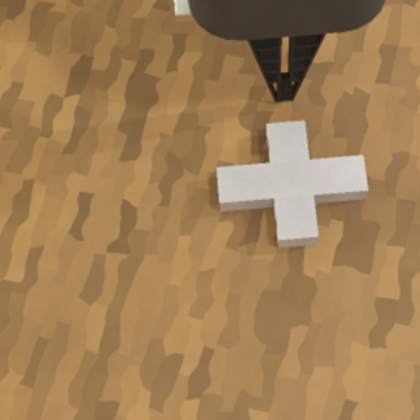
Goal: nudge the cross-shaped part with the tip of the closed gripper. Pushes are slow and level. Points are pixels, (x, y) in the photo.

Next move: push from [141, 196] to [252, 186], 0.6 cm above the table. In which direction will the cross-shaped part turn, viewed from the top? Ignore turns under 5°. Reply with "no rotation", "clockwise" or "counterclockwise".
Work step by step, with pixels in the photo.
In the photo, it goes mostly right.
The center of mass is at [291, 183].
The push's line passes through the center of mass.
Pushing right, through the center of mass, slides it with almost no turn.
Answer: no rotation
